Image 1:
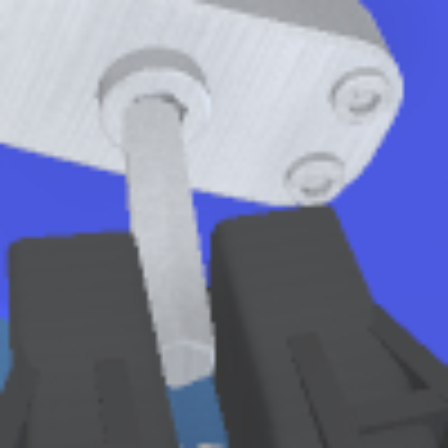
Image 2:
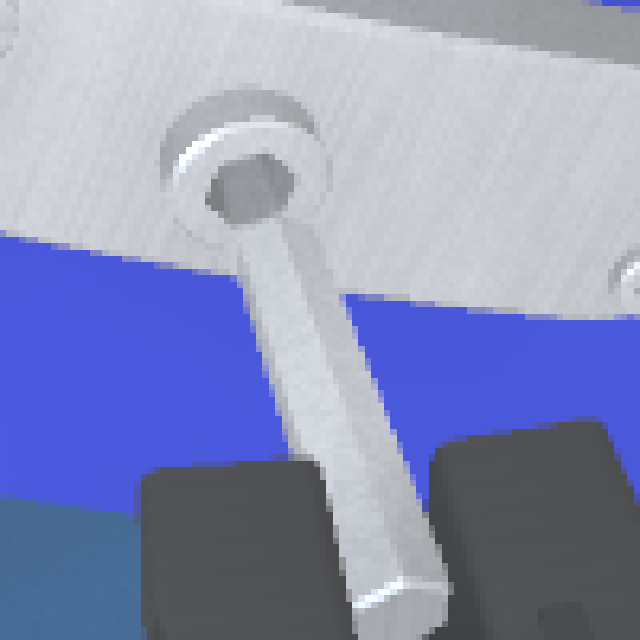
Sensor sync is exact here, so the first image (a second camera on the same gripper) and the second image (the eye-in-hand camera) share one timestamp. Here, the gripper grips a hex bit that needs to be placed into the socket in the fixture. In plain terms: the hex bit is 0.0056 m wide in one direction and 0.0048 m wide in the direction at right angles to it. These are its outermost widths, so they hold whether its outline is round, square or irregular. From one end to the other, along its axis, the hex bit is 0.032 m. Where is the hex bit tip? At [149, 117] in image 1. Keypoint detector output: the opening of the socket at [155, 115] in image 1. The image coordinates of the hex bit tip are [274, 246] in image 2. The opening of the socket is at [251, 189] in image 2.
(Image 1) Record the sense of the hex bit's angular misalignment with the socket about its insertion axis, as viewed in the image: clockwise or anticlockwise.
anticlockwise
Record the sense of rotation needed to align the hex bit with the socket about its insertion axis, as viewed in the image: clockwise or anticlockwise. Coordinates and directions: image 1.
clockwise
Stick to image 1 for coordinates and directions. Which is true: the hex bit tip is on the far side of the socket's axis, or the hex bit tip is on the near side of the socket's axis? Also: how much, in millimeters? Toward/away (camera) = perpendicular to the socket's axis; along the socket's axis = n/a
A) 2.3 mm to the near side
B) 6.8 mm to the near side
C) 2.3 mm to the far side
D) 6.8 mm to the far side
A
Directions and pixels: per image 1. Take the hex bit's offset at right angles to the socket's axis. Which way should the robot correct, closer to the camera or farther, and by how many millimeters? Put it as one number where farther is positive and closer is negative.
+2.3 mm
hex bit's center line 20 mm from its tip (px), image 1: [166, 260]
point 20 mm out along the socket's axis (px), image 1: [173, 252]
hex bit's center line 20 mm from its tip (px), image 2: [347, 461]
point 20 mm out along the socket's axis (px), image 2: [319, 394]
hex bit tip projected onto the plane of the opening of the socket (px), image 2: [264, 215]
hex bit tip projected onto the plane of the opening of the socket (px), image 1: [146, 97]
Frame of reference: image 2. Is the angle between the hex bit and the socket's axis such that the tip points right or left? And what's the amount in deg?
0°
